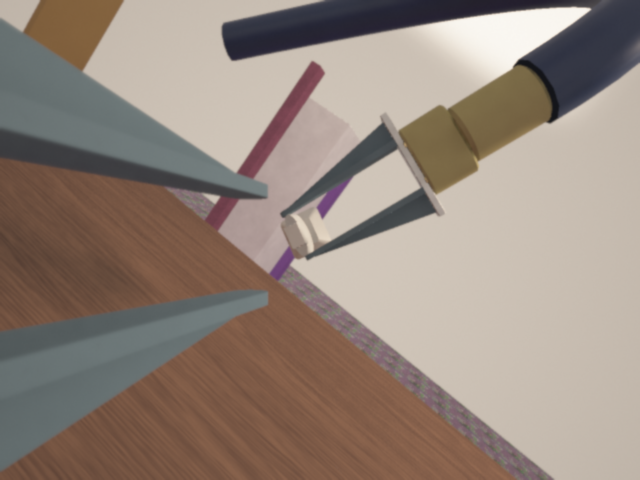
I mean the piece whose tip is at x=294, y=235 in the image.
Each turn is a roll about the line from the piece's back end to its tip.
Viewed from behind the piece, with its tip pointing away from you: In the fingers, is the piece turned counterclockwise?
Yes
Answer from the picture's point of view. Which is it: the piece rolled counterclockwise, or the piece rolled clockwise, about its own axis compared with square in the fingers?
Clockwise
